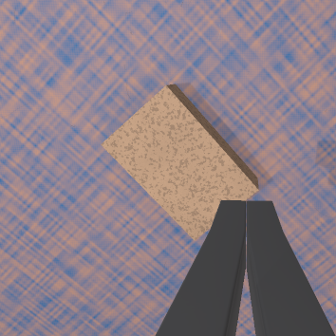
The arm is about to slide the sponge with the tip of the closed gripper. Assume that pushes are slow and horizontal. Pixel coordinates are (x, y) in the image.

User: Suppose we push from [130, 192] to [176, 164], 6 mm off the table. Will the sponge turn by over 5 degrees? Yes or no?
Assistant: No

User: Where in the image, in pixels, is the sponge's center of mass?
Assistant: [184, 162]

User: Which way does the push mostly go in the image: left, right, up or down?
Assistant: right
